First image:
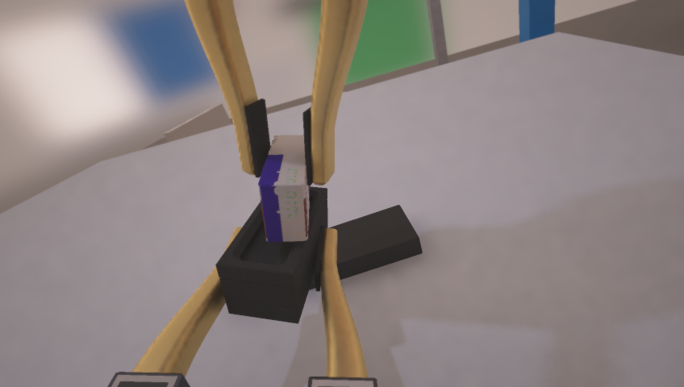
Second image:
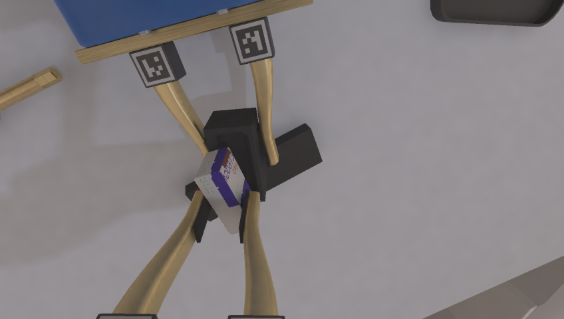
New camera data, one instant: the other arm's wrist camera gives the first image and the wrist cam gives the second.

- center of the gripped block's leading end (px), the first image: (291,207)
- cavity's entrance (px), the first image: (281,219)
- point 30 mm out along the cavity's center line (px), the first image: (272,143)
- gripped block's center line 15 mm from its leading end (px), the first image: (288,171)
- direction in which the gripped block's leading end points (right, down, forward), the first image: [-0.01, 0.85, 0.52]
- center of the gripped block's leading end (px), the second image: (232,179)
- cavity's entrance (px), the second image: (237,169)
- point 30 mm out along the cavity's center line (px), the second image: (227,208)
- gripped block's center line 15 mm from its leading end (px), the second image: (228,197)
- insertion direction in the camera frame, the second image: [0.00, -0.56, 0.83]
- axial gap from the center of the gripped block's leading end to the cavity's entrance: 3 mm
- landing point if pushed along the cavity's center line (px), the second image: (233,176)
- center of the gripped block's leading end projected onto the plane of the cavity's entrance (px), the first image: (291,213)

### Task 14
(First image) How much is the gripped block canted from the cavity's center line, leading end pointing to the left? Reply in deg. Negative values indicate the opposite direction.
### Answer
0.0

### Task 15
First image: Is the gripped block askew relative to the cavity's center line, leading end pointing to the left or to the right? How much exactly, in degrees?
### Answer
0.0°

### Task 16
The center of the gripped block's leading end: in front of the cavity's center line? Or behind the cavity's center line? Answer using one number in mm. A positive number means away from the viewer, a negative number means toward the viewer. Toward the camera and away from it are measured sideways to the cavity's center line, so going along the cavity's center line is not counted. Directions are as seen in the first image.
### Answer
3

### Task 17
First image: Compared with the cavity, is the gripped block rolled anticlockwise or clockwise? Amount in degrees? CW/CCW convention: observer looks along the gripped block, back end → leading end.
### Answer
anticlockwise, 12.8°

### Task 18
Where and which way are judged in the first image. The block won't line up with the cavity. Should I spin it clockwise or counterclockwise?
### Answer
Spin it 12.8° clockwise.

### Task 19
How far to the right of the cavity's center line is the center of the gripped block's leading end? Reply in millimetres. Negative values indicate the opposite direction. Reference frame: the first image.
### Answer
4

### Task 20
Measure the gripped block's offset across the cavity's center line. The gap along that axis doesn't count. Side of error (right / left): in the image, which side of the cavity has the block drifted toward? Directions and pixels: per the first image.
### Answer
Right

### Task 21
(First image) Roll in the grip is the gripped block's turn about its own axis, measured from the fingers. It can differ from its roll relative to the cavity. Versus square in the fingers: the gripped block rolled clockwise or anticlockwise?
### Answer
anticlockwise

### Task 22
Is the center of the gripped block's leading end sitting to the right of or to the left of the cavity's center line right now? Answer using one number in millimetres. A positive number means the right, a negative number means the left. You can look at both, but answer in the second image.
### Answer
-1
